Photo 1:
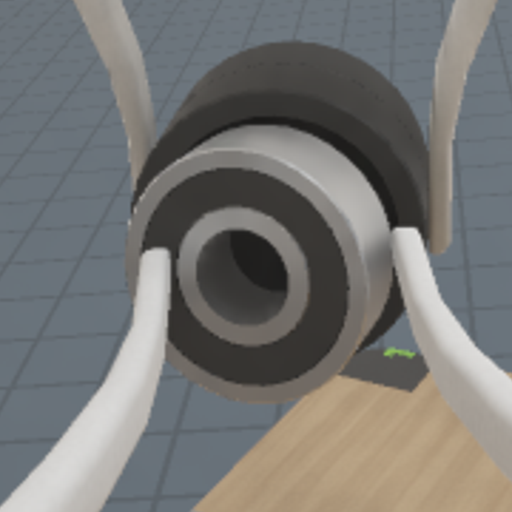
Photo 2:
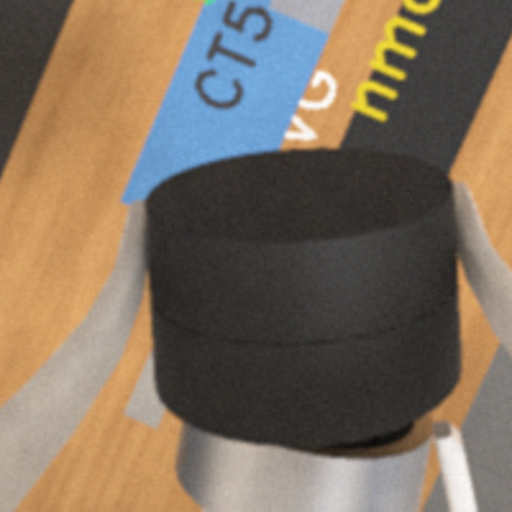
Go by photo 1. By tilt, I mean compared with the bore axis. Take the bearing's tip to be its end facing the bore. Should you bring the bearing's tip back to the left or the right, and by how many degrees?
The left, 14°
